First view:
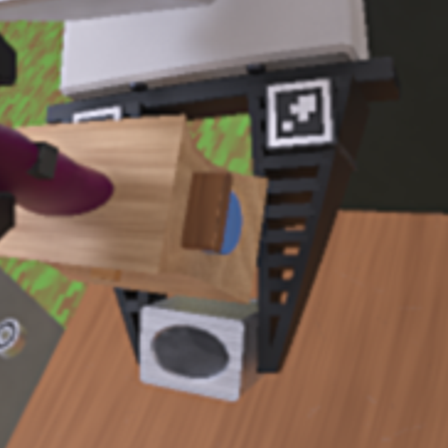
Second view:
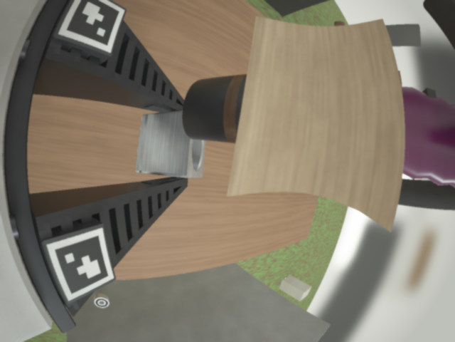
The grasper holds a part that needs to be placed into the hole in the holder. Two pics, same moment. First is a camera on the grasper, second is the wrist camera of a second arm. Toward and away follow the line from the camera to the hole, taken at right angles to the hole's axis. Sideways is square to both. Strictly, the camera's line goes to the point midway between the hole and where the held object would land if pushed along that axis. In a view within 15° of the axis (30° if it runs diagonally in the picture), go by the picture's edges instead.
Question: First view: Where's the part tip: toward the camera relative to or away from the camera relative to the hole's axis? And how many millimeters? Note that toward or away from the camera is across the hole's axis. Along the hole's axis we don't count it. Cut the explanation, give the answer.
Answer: toward, 19.7 mm
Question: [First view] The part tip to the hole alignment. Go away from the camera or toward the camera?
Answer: away
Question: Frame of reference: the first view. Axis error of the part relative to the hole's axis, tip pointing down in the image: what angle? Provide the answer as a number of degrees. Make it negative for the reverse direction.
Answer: 18
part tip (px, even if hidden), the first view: (211, 255)
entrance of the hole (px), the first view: (189, 353)
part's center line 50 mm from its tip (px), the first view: (64, 192)
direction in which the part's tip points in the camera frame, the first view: [0.57, 0.23, 0.79]
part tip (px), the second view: (195, 108)
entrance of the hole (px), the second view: (198, 146)
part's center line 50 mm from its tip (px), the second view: (379, 121)
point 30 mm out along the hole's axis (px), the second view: (266, 150)
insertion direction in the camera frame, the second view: [-0.98, -0.07, 0.19]
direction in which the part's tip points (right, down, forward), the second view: [-0.86, -0.17, 0.48]
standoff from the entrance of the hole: 7.4 mm
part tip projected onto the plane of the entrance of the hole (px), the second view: (174, 109)
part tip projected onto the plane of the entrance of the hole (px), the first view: (223, 251)
